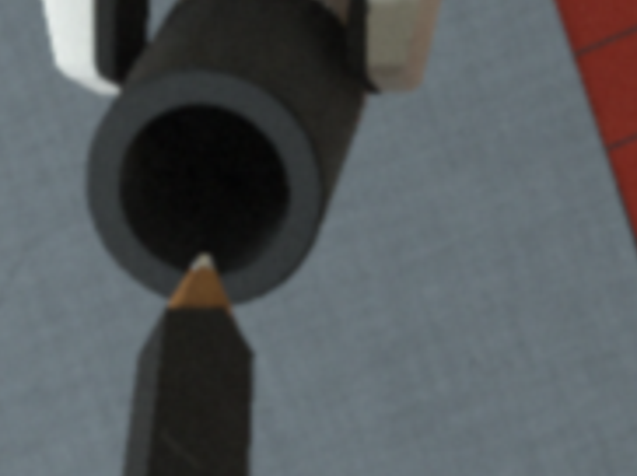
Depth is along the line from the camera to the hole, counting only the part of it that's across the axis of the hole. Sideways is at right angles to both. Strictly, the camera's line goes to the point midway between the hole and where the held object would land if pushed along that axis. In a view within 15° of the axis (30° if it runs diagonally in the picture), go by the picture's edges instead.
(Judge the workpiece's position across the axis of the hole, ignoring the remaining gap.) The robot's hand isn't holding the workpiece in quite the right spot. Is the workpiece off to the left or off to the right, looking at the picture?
It's off to the right.
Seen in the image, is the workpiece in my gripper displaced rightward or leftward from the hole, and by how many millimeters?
Rightward, 2.3 mm
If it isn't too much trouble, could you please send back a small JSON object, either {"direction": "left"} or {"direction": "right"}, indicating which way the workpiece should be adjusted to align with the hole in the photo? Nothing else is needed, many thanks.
{"direction": "left"}
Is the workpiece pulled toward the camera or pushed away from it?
pulled
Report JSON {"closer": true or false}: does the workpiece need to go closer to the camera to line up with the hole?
{"closer": false}
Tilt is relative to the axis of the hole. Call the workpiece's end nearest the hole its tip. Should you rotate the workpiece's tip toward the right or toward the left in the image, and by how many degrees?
Toward the right, 7°
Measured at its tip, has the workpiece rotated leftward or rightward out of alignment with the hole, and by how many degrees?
Leftward, 7°
